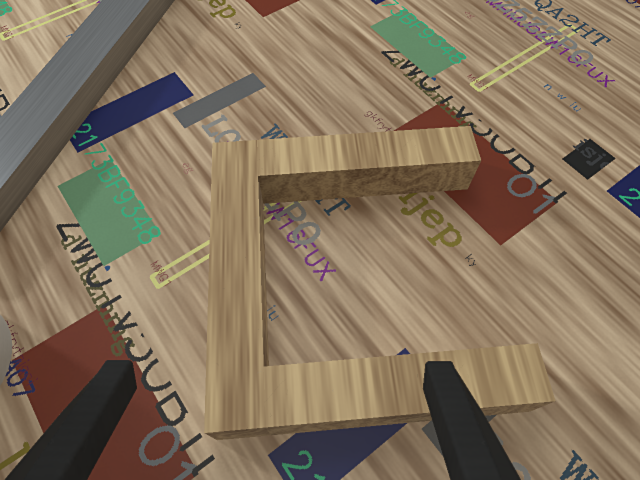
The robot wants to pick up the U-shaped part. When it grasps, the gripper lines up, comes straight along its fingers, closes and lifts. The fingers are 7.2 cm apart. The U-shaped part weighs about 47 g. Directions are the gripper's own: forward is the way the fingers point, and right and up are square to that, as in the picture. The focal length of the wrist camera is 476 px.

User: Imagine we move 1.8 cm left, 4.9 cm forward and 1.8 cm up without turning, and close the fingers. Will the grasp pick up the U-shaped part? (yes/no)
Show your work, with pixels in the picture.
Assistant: Open fingertips: [126, 236] and [343, 237]
Their height above the table: 1.7 cm
Way in: clear.
The fingers overlap it by 0.5 cm from their tips.
Width at the pads: 1.6 cm
Once gripped, the pads press on it about 5° from head-on.
Weight: about 47 g
Center of mass: [327, 268]
The pads can hold that.
Answer: yes

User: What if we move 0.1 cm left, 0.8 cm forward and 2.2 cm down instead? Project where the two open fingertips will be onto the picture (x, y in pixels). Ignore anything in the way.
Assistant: [154, 420] and [408, 420]
